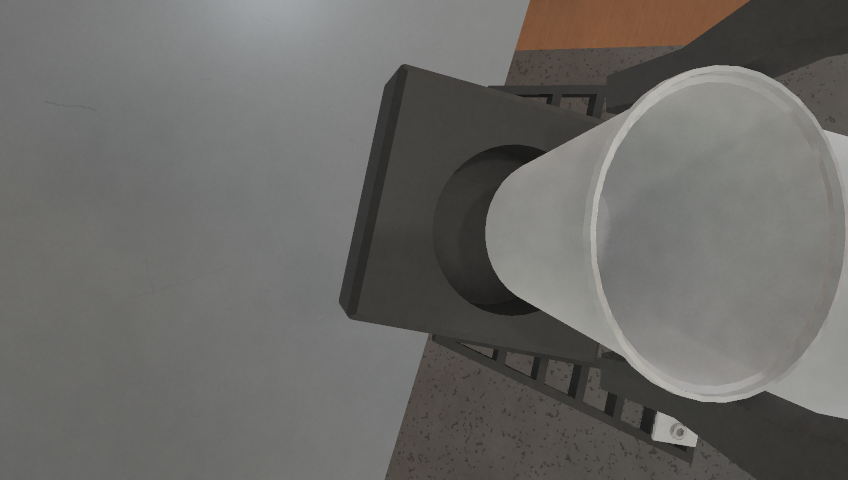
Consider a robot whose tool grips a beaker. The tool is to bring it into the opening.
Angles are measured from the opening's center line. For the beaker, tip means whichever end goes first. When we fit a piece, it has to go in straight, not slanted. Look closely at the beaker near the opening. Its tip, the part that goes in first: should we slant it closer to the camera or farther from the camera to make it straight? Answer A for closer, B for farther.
B
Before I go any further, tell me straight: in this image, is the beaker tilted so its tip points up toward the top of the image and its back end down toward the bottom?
No
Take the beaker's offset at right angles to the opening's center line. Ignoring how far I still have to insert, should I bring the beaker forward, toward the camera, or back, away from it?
I should bring it forward.
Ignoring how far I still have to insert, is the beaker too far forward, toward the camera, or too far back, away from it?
It's too far back.
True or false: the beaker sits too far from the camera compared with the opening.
True
